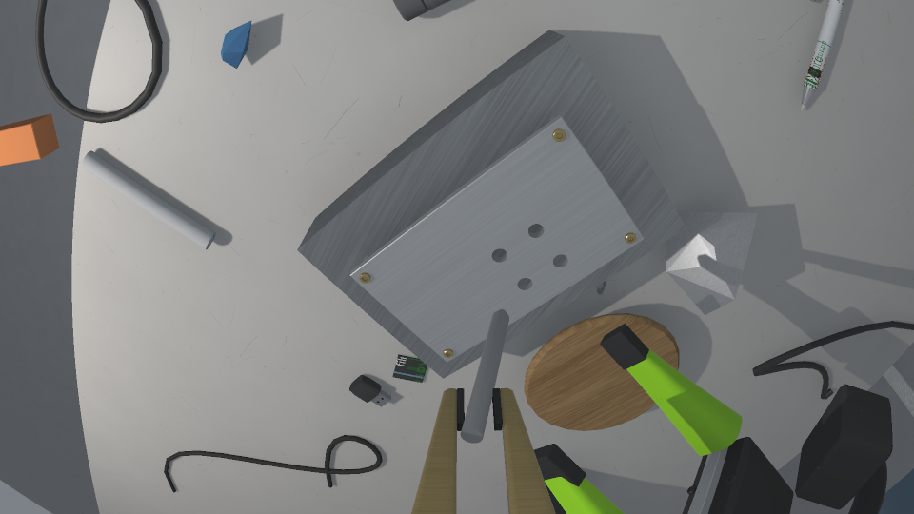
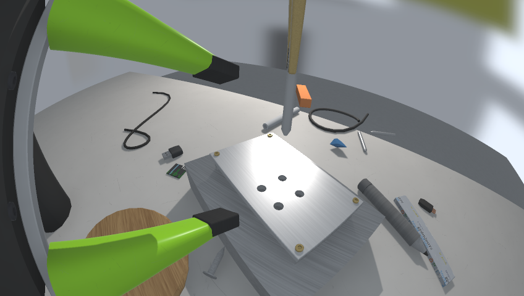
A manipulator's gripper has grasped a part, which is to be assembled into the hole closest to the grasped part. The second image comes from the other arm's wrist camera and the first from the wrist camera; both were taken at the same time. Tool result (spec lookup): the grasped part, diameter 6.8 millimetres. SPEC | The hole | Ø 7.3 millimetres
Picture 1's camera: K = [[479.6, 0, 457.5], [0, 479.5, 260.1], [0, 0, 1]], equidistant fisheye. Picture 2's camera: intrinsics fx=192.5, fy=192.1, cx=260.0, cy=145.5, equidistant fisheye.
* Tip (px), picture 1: (502, 311)
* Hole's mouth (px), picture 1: (499, 255)
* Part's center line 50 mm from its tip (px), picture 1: (479, 403)
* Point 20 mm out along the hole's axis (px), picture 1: (503, 279)
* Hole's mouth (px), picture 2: (282, 178)
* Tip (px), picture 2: (285, 135)
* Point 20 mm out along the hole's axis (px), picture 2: (285, 159)
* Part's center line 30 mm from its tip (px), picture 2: (290, 92)
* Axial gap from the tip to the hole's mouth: 39.7 mm
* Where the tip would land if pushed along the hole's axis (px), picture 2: (279, 176)
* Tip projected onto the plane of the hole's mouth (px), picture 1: (495, 259)
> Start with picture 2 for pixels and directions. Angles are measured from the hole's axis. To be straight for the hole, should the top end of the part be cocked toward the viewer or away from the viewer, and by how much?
Toward the viewer, 12°
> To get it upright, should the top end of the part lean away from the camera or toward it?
toward
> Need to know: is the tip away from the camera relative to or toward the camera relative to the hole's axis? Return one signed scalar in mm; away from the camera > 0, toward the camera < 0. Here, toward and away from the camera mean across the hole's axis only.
1.5
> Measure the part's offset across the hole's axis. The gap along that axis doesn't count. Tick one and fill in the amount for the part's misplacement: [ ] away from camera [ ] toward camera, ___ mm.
Away from camera, 1.5 mm
